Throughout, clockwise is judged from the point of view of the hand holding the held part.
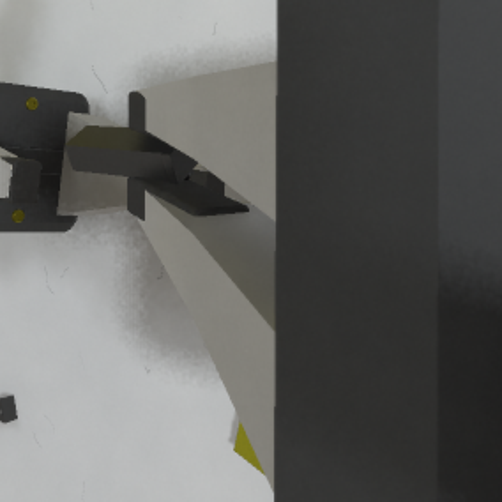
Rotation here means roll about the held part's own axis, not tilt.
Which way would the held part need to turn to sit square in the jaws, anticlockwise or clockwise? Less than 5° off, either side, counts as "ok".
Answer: clockwise

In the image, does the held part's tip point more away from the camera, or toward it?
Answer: away
